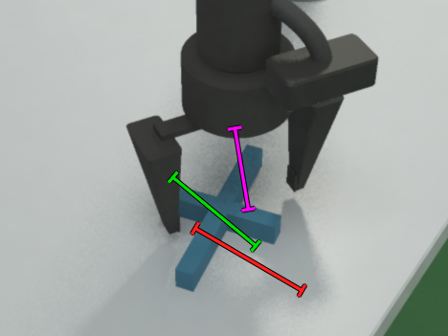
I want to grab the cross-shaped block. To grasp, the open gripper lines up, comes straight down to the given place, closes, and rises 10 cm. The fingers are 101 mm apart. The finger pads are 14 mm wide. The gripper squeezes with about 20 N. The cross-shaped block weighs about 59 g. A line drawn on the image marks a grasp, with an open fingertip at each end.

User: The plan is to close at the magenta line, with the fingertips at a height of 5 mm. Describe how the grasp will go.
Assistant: A finger hits the cross-shaped block on the way in.
